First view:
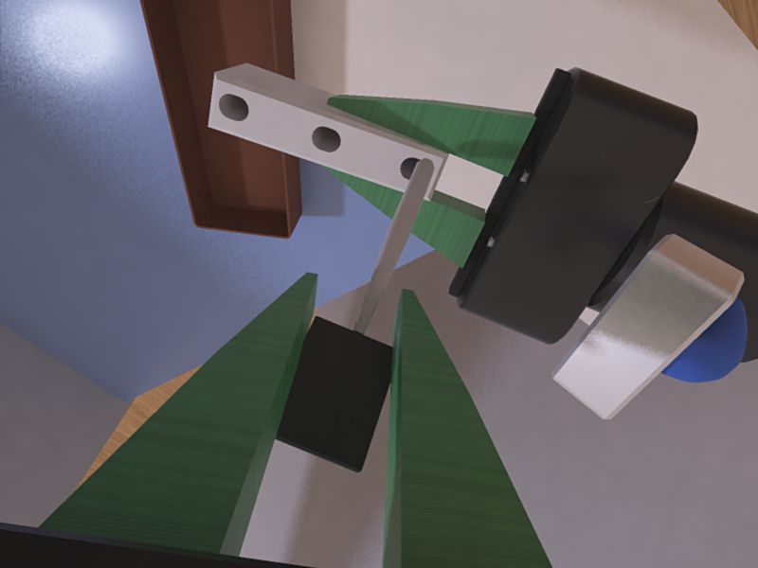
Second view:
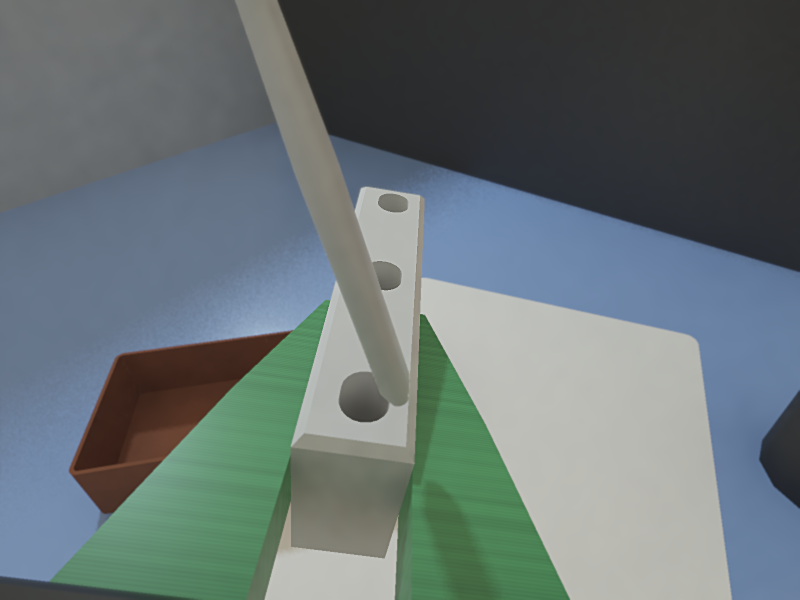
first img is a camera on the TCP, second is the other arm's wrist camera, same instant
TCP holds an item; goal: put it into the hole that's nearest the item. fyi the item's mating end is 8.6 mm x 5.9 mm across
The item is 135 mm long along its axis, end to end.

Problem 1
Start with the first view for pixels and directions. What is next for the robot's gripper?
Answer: Tilt the item's tail end 18 degrees to the right and 19 degrees toward the viewer, pivoting on its leading end. Shift the item 6.4 mm to the left and 4.5 mm away from the viewer. Then push it straight in.

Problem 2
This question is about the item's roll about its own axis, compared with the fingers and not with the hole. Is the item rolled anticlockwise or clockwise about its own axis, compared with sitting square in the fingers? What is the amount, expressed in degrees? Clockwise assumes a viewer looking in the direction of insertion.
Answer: Clockwise, 6 degrees

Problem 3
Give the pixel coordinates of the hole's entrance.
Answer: (414, 169)

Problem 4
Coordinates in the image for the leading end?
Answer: (427, 162)

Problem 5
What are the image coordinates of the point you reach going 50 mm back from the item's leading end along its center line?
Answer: (396, 238)

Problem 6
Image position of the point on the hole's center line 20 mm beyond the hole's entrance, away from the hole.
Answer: (415, 183)

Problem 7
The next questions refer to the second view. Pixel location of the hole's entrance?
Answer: (365, 395)

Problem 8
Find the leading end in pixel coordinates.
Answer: (400, 397)

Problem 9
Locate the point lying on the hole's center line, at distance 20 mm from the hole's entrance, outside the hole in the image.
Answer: (375, 328)

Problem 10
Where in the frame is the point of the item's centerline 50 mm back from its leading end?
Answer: (311, 151)

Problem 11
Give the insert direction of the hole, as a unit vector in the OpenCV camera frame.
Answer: [-0.15, 0.76, 0.63]

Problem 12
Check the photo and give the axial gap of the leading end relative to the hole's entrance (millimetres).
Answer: 5.8 mm

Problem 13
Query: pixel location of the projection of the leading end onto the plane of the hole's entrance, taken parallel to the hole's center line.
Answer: (395, 414)

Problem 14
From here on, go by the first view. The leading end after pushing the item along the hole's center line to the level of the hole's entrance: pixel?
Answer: (427, 158)

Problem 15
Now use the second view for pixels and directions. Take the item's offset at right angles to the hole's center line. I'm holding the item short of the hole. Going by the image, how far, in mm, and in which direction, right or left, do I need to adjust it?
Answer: 7.1 mm, left

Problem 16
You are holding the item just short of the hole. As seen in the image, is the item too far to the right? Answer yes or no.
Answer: Yes

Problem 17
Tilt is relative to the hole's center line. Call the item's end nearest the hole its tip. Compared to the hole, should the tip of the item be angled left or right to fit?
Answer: Left.

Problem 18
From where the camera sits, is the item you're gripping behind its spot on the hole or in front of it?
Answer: In front
